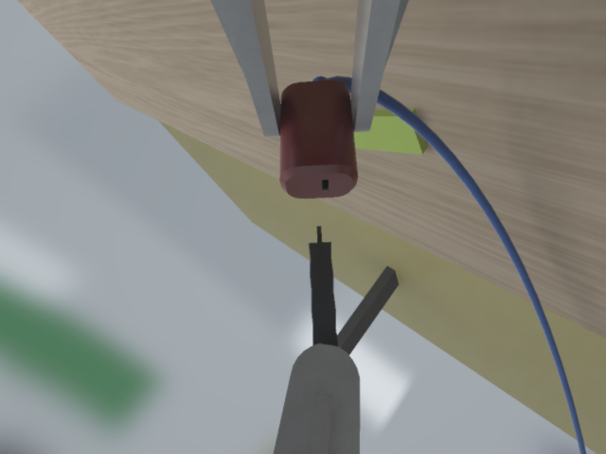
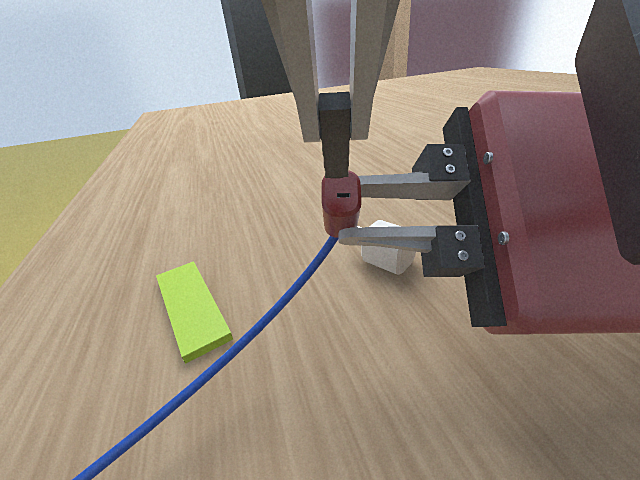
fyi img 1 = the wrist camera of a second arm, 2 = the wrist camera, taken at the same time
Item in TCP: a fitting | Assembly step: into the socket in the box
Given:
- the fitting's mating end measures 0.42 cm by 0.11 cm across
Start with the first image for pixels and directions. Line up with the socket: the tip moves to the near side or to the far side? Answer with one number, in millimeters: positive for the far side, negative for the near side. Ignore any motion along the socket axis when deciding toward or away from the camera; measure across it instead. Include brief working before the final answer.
The first image: tip at (319, 229), socket at (325, 185)
The second image: tip at (336, 177), socket at (343, 195)
Let g be the gap along the axis, d the offset away from the first image's camera, and s the offset to the right in the first image
s ≈ -2.0 mm
In the first image it looks 10.3 mm out along the axis: 0.87 g + 0.5 d + 0.01 s = 10.3
In the second image it looks -2.7 mm across the axis (right is positive): -1.0 d + 0.09 s = -2.7
Solving: g = 10.4 mm, d = 2.5 mm
So: -2.5
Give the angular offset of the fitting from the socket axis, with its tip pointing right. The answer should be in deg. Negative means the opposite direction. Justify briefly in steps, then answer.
Tip at (319, 229)
20 mm back along its center line: (323, 316)
If it were straight, that would be at (322, 315)
The difference has a component of 1.2 px right
At about 4.67 px/mm, that's 1.2 / 4.67 = 0.3 mm
Its back end leans asin(0.3 / 20) = 1° that way, so its tip points left
So: -1
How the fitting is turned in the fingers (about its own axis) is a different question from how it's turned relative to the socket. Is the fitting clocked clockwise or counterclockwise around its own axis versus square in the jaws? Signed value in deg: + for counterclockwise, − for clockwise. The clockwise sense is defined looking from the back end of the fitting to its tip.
0
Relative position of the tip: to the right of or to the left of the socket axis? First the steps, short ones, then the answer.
Tip at (319, 229), socket at (325, 185)
Gap along the axis ≈ 10.5 mm
Pushed straight in, it lands at (317, 190)
Its miss has a component of 8.2 px left
Scale that way ≈ 4.04 px/mm
Offset = 8.2 / 4.04 = 2.0 mm
So: left
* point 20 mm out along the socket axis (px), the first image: (329, 265)
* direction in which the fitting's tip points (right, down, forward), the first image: [-0.03, -0.93, 0.36]
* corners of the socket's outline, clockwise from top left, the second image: (337, 193), (349, 193), (349, 196), (337, 197)
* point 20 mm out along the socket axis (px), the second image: (345, 167)
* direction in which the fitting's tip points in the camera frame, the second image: [0.07, 0.28, 0.96]
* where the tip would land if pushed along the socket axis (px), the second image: (336, 190)
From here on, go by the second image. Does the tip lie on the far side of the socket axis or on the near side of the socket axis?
far side
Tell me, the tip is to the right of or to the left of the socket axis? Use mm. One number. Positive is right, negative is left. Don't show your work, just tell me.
-2.6
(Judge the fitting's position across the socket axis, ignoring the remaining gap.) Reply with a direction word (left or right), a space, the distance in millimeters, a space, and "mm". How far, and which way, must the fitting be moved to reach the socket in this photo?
right 2.6 mm
